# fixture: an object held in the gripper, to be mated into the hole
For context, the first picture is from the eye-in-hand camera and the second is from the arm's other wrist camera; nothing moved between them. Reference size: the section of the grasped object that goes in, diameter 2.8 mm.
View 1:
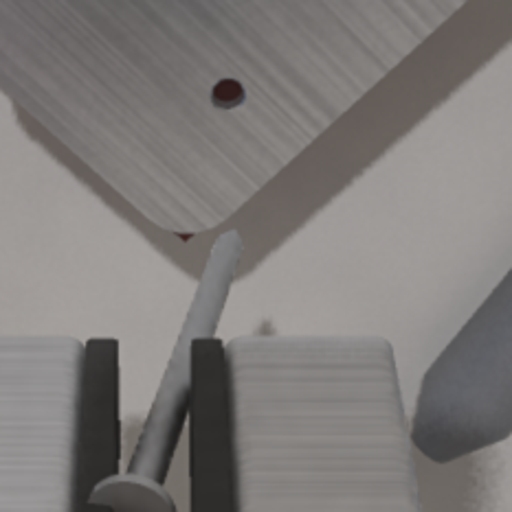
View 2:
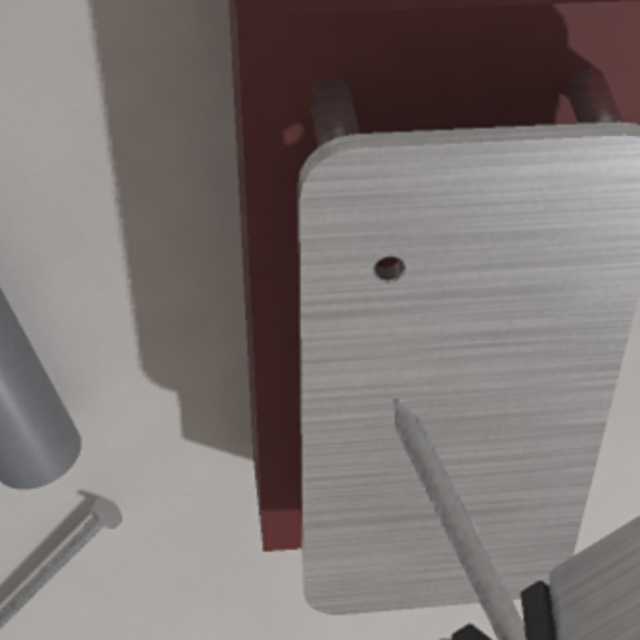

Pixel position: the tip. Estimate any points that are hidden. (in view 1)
[234, 231]
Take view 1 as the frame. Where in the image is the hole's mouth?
[228, 94]
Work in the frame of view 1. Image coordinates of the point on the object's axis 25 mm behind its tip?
[195, 339]
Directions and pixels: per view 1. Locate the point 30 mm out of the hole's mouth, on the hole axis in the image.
[241, 207]
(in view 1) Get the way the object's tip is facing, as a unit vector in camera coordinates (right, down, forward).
[0.17, -0.45, 0.87]
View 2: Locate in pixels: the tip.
[395, 399]
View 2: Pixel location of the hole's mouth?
[389, 269]
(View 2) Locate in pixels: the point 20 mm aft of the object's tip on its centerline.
[460, 530]
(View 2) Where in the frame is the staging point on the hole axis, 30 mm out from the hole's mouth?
[428, 453]
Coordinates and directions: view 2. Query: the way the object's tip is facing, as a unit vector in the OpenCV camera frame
[-0.30, -0.73, 0.62]
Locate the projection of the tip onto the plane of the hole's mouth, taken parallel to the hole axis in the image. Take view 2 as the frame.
[364, 247]
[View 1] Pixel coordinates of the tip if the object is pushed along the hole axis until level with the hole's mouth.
[224, 134]
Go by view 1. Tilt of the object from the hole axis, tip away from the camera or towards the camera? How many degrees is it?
5.2° away
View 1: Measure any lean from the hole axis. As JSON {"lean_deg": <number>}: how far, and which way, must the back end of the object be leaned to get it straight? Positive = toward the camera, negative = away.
{"lean_deg": -5.2}
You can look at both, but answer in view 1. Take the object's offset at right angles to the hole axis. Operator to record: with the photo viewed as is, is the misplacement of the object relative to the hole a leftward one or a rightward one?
Leftward
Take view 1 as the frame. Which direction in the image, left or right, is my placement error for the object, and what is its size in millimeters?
Left, 0.9 mm
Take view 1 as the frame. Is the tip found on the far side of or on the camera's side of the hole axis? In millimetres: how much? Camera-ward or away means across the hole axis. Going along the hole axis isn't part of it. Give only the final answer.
4.6 mm to the far side
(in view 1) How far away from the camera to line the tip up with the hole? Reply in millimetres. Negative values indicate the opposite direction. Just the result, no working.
-4.6
